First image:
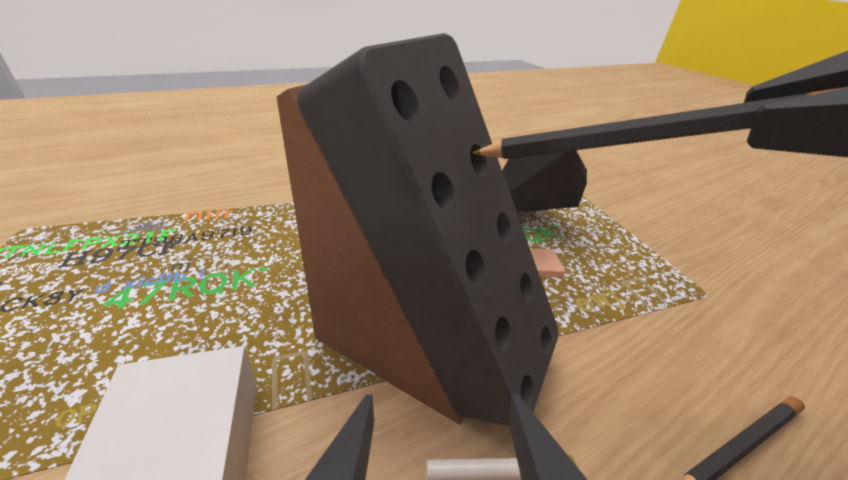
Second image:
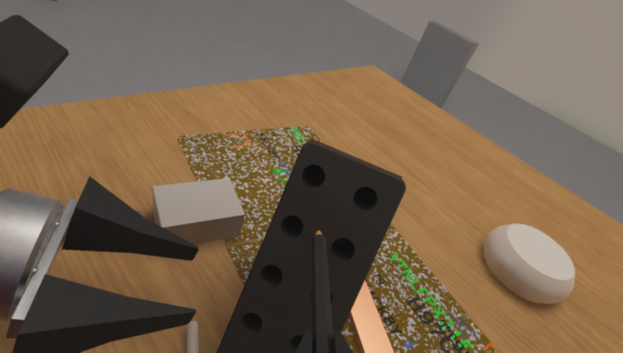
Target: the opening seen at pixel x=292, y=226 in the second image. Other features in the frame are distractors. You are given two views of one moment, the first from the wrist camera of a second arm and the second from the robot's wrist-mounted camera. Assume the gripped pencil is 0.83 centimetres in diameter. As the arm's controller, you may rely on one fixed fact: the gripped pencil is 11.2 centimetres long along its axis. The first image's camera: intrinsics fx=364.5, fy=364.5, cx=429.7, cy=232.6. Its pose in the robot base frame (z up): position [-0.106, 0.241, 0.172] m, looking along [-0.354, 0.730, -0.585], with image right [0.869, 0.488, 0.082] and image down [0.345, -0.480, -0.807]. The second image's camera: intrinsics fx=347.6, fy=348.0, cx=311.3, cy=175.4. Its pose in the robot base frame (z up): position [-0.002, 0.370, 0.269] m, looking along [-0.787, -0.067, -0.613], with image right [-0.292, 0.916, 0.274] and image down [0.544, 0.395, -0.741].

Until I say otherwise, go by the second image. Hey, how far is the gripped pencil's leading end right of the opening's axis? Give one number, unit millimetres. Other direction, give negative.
18.1

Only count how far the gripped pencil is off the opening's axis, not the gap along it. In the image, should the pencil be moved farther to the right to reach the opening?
No

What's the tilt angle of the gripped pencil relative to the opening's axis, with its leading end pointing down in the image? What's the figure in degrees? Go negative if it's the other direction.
-14.9

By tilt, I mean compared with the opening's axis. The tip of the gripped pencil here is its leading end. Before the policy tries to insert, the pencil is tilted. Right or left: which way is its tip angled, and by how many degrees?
Left, 5.7 degrees

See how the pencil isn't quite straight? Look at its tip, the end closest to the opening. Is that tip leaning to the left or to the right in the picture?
Left
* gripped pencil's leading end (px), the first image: [473, 153]
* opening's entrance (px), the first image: [443, 190]
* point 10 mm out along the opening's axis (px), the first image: [464, 185]
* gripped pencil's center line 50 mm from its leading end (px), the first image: [611, 134]
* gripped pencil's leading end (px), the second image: [318, 230]
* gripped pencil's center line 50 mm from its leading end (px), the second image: [320, 279]
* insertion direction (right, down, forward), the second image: [0.10, -0.07, 0.99]
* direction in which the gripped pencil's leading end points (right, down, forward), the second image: [0.00, -0.32, 0.95]
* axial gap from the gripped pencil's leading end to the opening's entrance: 9.4 mm
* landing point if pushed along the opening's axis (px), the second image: [319, 227]
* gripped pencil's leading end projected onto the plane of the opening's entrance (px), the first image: [454, 159]

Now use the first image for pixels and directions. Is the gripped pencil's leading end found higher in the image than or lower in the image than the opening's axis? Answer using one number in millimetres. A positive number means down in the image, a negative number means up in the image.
-10.9

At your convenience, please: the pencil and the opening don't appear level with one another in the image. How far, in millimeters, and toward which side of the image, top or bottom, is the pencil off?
Toward the top, 10.9 mm
